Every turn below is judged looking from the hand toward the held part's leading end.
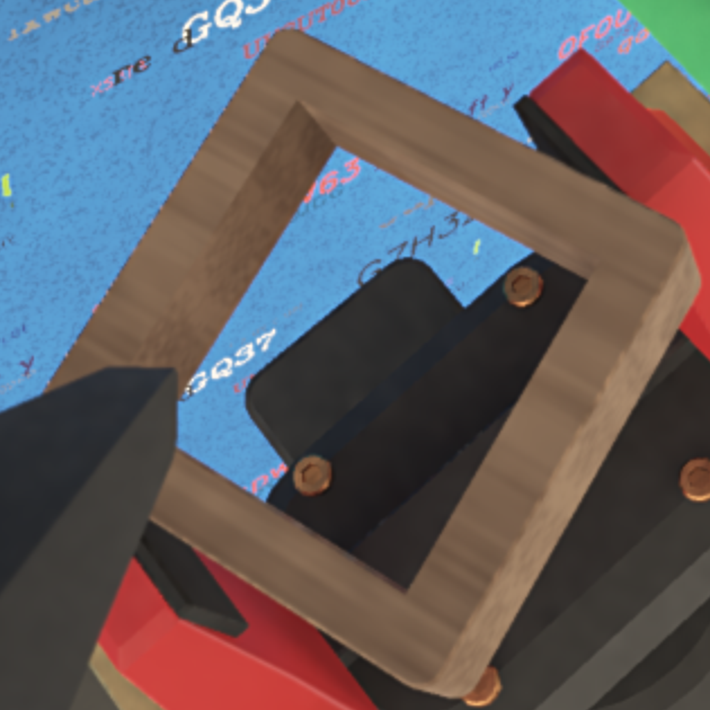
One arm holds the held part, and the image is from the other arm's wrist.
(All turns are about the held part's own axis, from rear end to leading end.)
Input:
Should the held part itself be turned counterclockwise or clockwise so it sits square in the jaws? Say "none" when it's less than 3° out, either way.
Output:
Counterclockwise
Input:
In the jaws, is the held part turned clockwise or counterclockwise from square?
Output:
Clockwise
